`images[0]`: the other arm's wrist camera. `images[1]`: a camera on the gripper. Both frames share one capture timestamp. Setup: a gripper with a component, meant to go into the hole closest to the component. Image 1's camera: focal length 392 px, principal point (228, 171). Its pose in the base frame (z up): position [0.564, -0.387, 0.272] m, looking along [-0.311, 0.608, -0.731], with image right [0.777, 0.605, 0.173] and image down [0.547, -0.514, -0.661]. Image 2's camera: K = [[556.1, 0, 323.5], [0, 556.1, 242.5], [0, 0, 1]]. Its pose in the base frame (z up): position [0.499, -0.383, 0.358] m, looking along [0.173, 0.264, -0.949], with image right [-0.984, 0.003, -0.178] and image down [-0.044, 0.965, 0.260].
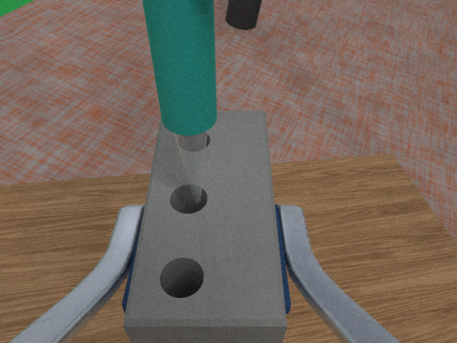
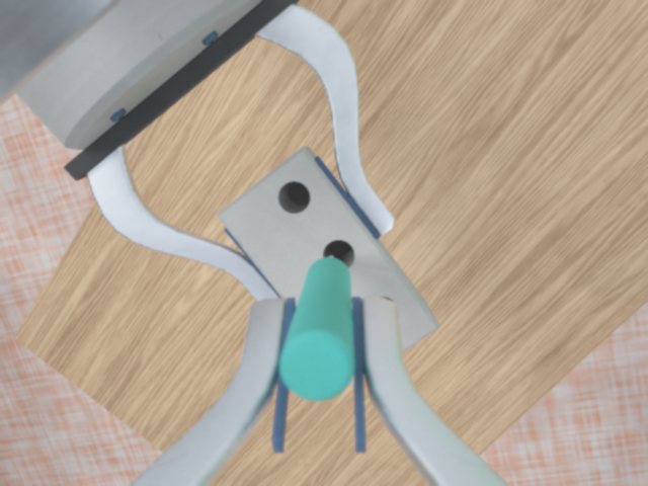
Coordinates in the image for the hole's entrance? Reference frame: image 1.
(188, 198)

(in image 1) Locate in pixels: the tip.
(197, 200)

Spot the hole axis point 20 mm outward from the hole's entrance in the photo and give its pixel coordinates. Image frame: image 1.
(182, 147)

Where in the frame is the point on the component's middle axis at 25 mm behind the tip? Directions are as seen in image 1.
(191, 133)

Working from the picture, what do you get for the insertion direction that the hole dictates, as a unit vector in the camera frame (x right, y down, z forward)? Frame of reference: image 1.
[0.00, 0.67, 0.74]

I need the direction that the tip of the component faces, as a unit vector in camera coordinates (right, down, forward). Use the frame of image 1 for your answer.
[0.00, 0.67, 0.74]

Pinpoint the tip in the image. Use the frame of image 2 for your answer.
(331, 258)

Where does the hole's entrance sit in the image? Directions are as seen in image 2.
(338, 255)

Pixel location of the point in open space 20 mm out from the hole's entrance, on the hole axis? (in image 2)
(338, 268)

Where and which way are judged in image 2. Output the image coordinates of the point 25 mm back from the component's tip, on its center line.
(329, 274)

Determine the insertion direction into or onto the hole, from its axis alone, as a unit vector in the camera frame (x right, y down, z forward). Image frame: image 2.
[0.04, -0.16, 0.99]

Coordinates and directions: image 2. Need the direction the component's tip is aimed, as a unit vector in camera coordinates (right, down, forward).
[0.04, -0.16, 0.99]

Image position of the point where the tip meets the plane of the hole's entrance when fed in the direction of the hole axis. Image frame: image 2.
(331, 258)

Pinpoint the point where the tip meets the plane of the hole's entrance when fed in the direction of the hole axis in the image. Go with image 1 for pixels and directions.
(197, 200)

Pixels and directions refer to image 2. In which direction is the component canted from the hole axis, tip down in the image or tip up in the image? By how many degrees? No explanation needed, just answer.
0°

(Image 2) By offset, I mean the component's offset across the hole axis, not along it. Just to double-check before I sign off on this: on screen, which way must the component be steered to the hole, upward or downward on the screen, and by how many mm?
Upward, 1 mm

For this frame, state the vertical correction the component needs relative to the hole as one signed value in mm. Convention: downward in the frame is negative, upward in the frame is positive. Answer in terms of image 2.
+1 mm

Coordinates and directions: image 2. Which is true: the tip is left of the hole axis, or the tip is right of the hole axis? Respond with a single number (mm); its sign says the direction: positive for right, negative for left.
-2

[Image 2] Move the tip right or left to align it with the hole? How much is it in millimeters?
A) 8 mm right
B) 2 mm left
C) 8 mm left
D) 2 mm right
D
